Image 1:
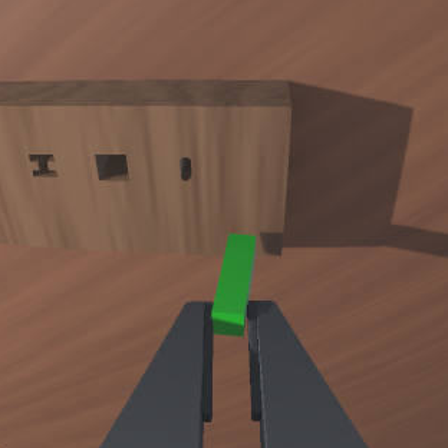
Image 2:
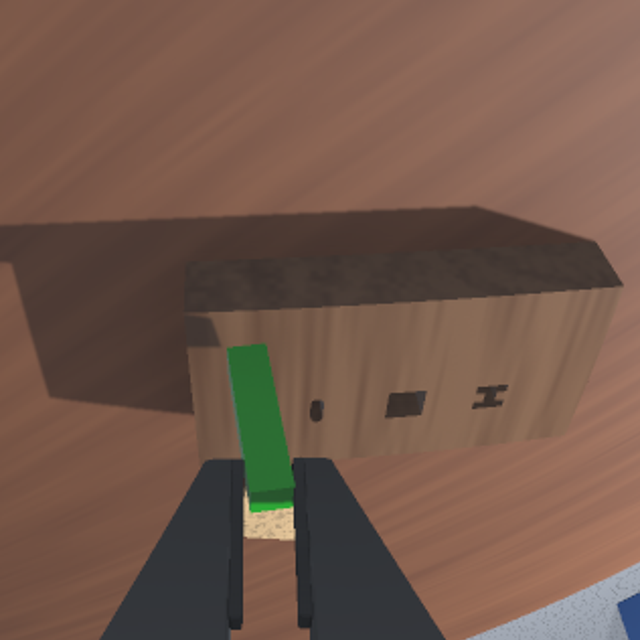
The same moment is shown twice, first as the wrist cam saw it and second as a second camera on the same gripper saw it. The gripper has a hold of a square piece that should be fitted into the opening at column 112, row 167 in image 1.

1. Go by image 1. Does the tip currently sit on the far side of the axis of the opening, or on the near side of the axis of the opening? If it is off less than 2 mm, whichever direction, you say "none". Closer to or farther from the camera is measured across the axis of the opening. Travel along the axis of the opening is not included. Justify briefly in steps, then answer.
Image 1: tip at [242, 245], opening at [112, 167]
Image 2: tip at [246, 357], opening at [405, 404]
Let g be the gap along the axis, d the offset away from image 1's camera, and s the offset to the right in image 1
s ≈ 41.5 mm
In image 1 it looks 8.0 mm out along the axis: 0.6 g + 0.78 d - 0.18 s = 8.0
In image 2 it looks -17.4 mm out along the axis: 0.78 g - 0.55 d - 0.29 s = -17.4
Solving: g = 4.6 mm, d = 16.3 mm
Answer: far side
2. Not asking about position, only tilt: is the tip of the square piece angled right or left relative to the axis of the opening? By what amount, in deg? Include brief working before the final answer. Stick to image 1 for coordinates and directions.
Tip at [242, 245]
30 mm back along its center line: [229, 314]
If it were straight, that would be at [240, 322]
The difference has a component of 12.8 px left
At about 3.88 px/mm, that's 12.8 / 3.88 = 3.3 mm
Its rear end leans asin(3.3 / 30) = 6° that way, so its tip points right
Answer: right, 6°
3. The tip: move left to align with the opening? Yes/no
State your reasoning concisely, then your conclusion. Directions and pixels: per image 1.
Tip at [242, 245], opening at [112, 167]
Gap along the axis ≈ 4.7 mm
Pushed straight in, it lands at [242, 235]
Its miss has a component of 140.9 px right
Scale that way ≈ 3.39 px/mm
Offset = 140.9 / 3.39 = 41.6 mm
Answer: yes
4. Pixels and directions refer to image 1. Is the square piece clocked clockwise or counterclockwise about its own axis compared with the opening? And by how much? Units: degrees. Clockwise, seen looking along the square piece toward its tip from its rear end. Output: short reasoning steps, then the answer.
Across its tip, its midline runs from [229, 244] to [255, 246]
Matched to the opening, that would run from [229, 244] to [255, 246]
So it's rolled about 0°
Answer: 0°
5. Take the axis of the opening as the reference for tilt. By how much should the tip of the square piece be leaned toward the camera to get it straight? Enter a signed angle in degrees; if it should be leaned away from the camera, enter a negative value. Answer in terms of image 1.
4°
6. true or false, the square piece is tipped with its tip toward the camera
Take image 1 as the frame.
false
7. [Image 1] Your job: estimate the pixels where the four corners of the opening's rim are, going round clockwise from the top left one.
[94, 154], [125, 154], [129, 181], [99, 180]
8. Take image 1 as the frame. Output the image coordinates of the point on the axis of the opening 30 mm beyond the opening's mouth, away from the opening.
[86, 236]
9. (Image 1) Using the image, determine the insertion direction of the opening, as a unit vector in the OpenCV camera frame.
[0.06, -0.49, 0.87]
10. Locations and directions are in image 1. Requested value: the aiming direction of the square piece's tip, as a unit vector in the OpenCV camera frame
[0.15, -0.41, 0.90]
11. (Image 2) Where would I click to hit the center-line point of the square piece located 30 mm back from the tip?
[269, 483]
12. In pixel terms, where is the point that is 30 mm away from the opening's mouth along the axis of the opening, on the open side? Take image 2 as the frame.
[431, 509]
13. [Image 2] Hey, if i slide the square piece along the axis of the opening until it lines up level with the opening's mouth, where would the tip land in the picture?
[245, 341]
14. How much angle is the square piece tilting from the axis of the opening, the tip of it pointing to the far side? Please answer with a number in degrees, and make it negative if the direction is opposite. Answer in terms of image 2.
-6
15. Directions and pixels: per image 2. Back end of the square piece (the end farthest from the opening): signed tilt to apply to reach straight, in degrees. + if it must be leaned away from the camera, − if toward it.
-6°
